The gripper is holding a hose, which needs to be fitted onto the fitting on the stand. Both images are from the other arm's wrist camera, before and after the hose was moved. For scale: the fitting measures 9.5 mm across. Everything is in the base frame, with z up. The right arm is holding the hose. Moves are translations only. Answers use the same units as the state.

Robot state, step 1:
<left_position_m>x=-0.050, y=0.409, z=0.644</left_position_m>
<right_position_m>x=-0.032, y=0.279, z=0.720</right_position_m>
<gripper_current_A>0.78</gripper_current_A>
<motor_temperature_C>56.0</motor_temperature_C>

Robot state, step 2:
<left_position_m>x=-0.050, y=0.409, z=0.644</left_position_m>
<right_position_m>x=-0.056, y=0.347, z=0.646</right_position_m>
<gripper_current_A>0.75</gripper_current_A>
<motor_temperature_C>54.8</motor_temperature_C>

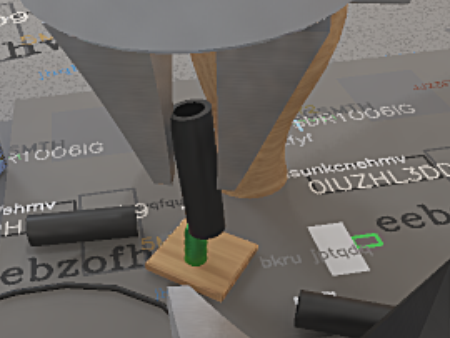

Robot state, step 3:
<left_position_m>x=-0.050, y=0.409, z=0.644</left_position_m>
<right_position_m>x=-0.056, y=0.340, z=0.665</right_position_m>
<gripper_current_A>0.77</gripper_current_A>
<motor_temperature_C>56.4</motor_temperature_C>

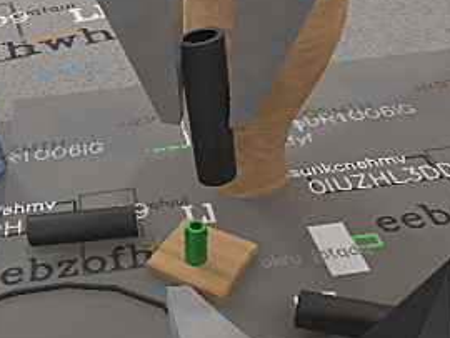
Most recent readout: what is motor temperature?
56.4 C

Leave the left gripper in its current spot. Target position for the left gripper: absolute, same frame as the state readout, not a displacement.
x=-0.050, y=0.409, z=0.644
